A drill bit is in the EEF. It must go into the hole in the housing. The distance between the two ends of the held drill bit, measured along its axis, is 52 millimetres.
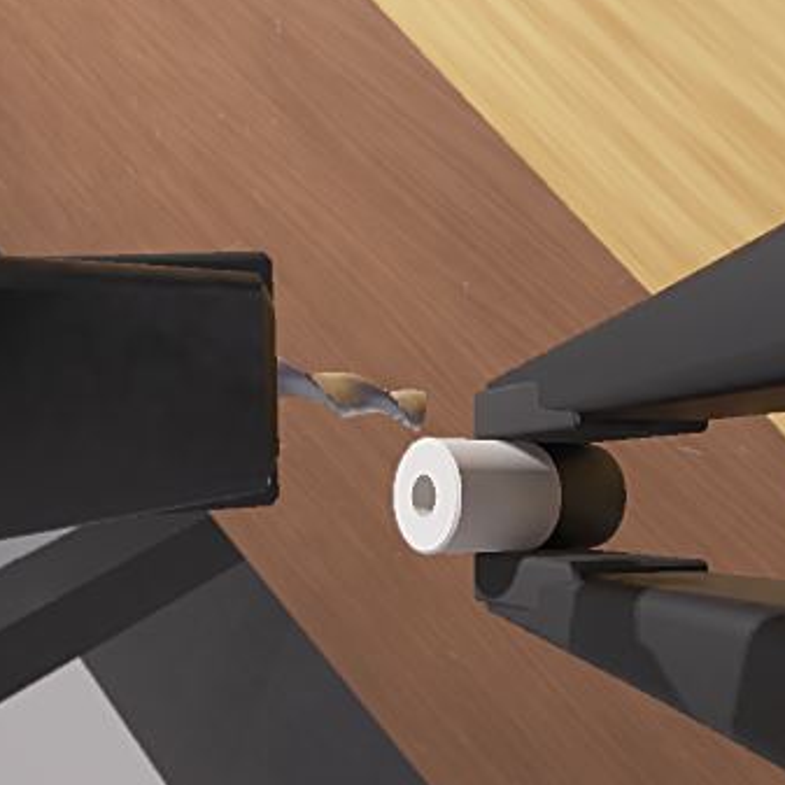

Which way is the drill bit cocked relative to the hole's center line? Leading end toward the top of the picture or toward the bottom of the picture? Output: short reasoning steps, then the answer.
Leading end at (418, 411)
10 mm back along its center line: (348, 396)
If it were straight, that would be at (329, 407)
The difference has a component of 10.0 px toward the top of the picture
At about 10.76 px/mm, that's 10.0 / 10.76 = 0.9 mm
Its back end leans asin(0.9 / 10) = 5° that way, so its leading end points toward the bottom of the picture
Final answer: Down

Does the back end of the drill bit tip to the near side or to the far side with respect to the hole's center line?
Near side

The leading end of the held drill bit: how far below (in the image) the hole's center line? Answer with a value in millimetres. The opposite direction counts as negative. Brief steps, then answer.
Leading end at (418, 411), hole at (423, 496)
Gap along the axis ≈ 6.4 mm
Pushed straight in, it lands at (471, 414)
Its miss has a component of 82.7 px toward the top of the picture
Scale that way ≈ 9.37 px/mm
Offset = 82.7 / 9.37 = 8.8 mm
Final answer: -8.8

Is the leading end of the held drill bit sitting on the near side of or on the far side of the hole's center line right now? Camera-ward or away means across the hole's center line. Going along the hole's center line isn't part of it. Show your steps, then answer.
Leading end at (418, 411), hole at (423, 496)
Gap along the axis ≈ 6.4 mm
Pushed straight in, it lands at (471, 414)
Its miss has a component of 44.8 px to the near side
Scale that way ≈ 5.53 px/mm
Offset = 44.8 / 5.53 = 8.1 mm
Final answer: Near side
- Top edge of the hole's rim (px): (424, 474)
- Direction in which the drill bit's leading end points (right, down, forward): [0.74, 0.08, 0.67]
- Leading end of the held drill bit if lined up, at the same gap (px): (373, 496)
